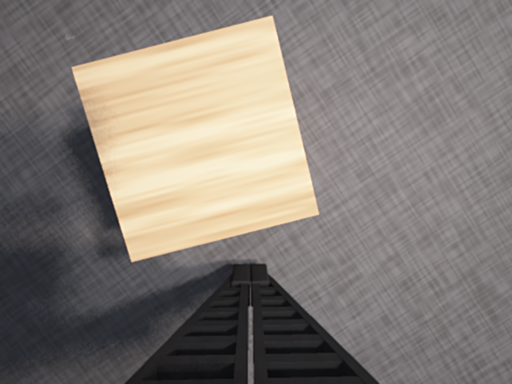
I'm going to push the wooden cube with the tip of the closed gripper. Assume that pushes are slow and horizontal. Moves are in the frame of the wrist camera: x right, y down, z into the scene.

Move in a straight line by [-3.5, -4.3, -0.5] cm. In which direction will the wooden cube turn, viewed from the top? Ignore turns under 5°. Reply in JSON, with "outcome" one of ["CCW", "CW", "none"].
{"outcome": "CW"}
